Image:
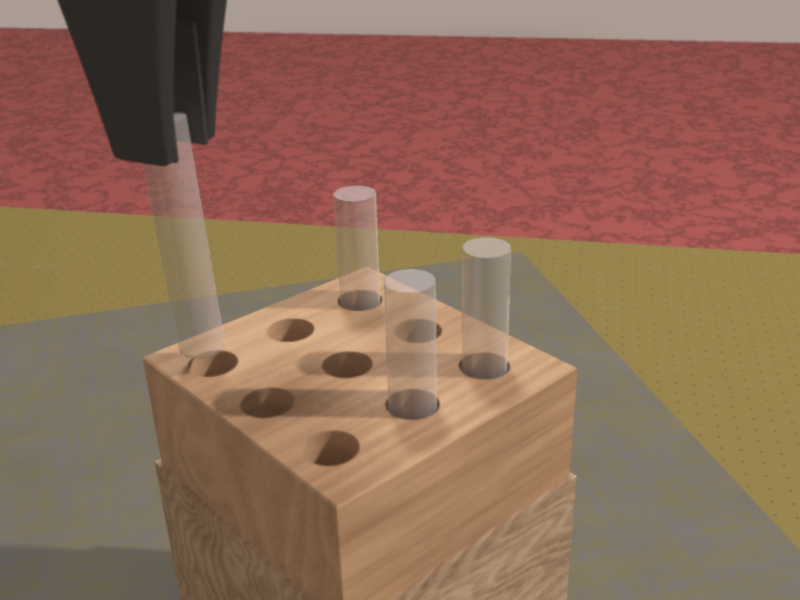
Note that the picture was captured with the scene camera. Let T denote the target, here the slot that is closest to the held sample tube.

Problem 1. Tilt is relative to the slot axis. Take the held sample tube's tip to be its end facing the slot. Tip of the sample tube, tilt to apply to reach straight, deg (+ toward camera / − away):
-2.2°

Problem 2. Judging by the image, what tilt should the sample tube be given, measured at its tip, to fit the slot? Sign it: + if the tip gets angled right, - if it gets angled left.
-1.8°

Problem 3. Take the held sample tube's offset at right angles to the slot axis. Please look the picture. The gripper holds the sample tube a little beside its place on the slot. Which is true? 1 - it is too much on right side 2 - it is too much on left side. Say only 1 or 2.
2

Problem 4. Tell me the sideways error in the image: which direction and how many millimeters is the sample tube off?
Left, 2 mm
